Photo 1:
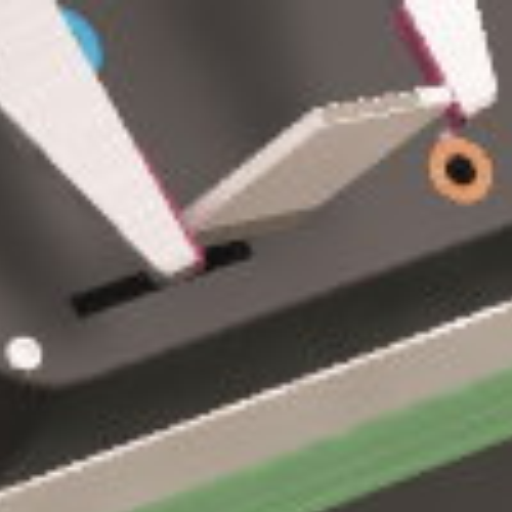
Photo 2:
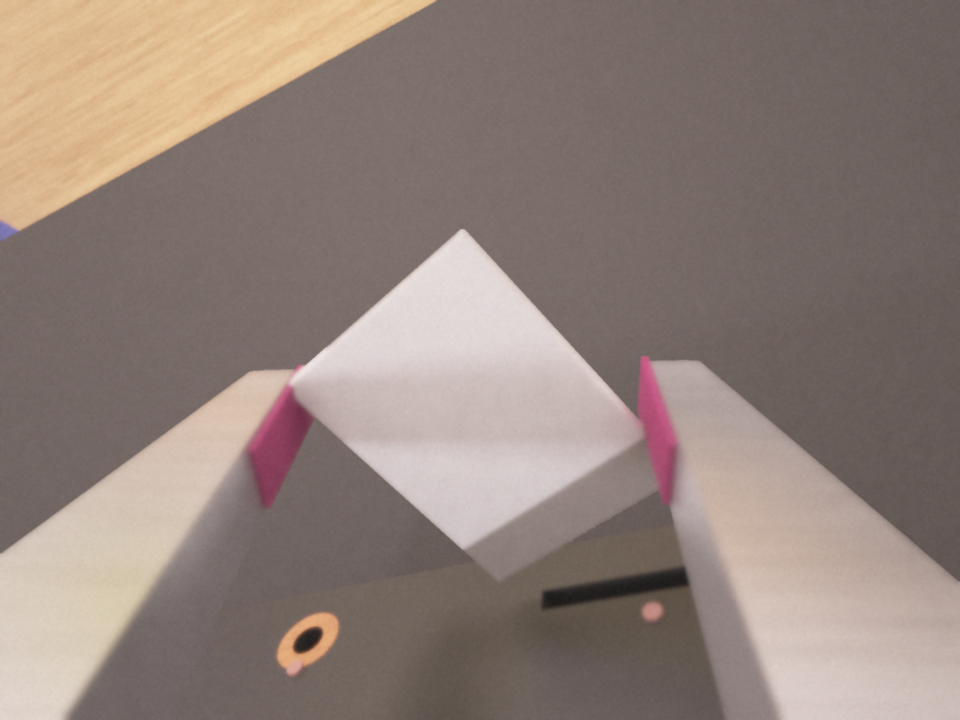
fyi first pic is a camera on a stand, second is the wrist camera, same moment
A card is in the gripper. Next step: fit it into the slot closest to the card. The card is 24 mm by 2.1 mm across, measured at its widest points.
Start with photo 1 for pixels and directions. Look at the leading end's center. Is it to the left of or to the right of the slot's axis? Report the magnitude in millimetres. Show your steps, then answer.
Leading end at (217, 235), slot at (162, 276)
Gap along the axis ≈ 9.2 mm
Pushed straight in, it lands at (194, 265)
Its miss has a component of 32.0 px right
Scale that way ≈ 8.0 px/mm
Offset = 32.0 / 8.0 = 4.0 mm
=> 4.0 mm right
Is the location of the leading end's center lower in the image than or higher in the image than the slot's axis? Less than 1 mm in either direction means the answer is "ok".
higher
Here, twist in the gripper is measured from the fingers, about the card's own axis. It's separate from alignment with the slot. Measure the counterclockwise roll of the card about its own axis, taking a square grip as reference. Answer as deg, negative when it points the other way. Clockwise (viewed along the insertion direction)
-5
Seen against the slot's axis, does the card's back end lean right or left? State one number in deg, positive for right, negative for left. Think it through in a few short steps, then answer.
Leading end at (217, 235)
30 mm back along its center line: (376, 112)
If it were straight, that would be at (300, 132)
The difference has a component of 84.0 px right
At about 8.43 px/mm, that's 84.0 / 8.43 = 10.0 mm
Its back end leans asin(10.0 / 30) = 19° that way, so its leading end points left
=> 19
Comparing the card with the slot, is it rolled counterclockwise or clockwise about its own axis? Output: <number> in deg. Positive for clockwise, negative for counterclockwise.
0
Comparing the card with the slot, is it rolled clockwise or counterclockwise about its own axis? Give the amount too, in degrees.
0 degrees
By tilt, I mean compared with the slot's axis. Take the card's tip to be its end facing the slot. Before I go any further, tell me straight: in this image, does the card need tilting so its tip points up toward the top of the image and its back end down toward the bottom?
Yes
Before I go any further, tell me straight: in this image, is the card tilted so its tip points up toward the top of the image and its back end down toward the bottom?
No
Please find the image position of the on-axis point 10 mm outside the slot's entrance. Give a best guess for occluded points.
(187, 244)
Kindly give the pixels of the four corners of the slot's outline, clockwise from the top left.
(68, 297), (244, 234), (254, 256), (79, 319)
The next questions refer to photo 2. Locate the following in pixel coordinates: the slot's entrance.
(649, 582)
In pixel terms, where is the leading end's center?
(585, 527)
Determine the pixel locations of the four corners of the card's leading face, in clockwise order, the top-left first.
(501, 569), (679, 464), (682, 477), (500, 582)
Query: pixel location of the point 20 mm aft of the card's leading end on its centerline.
(456, 399)
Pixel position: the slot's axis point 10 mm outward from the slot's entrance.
(625, 513)
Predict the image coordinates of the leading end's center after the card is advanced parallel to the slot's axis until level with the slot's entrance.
(609, 588)
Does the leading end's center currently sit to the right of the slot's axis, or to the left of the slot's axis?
left
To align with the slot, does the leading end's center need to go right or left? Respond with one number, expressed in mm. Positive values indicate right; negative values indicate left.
4.4
